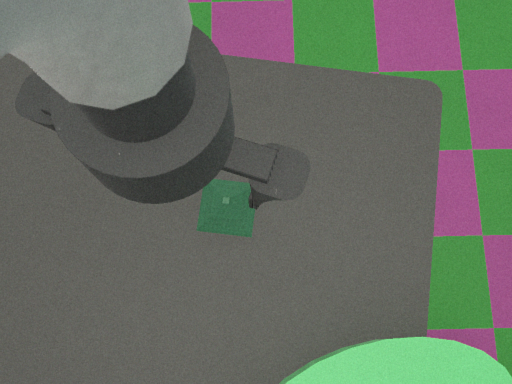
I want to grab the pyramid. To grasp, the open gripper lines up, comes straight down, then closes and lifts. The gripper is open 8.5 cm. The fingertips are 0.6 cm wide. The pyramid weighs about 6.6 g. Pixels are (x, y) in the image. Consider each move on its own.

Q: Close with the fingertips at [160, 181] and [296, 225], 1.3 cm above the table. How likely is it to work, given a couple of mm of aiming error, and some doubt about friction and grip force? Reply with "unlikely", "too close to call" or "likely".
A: unlikely

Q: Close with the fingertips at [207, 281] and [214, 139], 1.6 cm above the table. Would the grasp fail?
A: Yes

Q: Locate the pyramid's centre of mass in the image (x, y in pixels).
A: [227, 205]
